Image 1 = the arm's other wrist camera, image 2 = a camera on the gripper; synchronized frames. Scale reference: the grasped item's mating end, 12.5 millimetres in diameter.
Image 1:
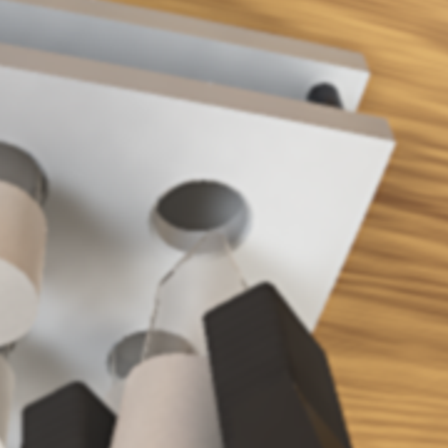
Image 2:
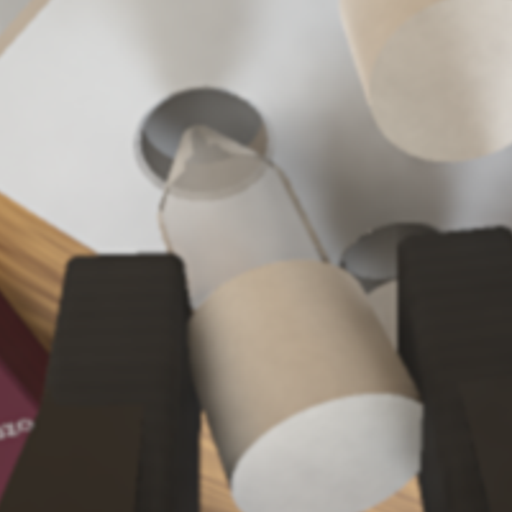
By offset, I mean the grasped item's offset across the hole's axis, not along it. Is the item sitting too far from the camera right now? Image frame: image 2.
No

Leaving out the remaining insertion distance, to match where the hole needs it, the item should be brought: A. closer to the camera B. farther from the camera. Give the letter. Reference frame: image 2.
B

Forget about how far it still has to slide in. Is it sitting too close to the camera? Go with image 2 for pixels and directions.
Yes

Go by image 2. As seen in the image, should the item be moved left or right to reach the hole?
Right

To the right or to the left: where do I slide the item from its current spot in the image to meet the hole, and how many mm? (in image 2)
To the right, 1 mm

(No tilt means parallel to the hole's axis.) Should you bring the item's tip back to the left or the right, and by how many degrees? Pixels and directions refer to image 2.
The right, 11°

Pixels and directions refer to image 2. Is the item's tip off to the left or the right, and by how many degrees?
The left, 11°

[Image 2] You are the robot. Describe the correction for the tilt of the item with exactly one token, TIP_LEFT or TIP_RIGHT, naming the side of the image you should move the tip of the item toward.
TIP_RIGHT
